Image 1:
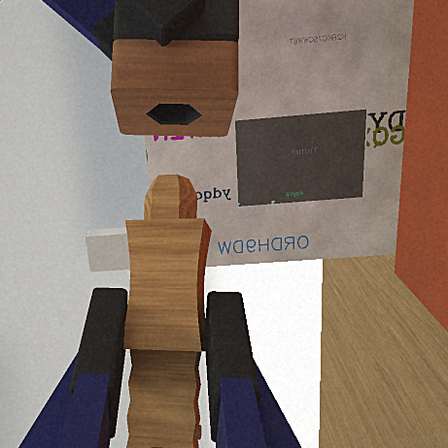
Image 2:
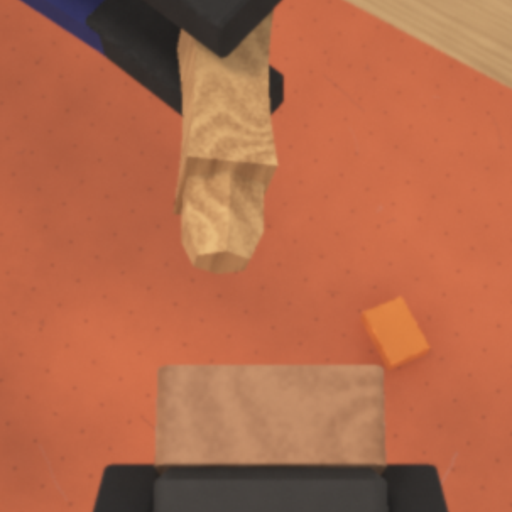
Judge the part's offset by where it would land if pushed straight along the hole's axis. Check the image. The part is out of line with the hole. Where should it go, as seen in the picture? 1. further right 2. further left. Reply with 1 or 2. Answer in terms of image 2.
1
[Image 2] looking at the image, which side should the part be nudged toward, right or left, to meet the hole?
right
